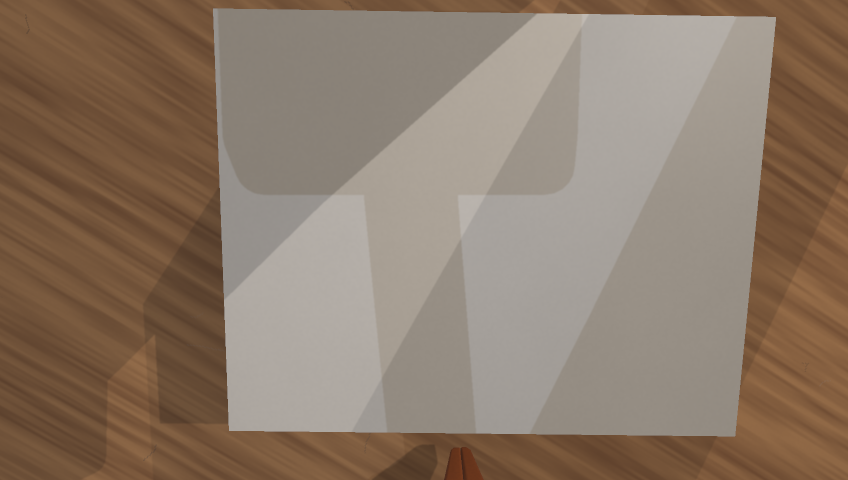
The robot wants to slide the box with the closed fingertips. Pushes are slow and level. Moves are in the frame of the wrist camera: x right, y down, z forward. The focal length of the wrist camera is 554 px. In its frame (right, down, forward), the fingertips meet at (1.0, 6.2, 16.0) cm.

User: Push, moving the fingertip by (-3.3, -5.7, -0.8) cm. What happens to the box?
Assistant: It slides, and turns clockwise by about 25° (seen from above).

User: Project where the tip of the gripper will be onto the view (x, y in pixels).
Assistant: (343, 258)

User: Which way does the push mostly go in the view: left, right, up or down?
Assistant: up
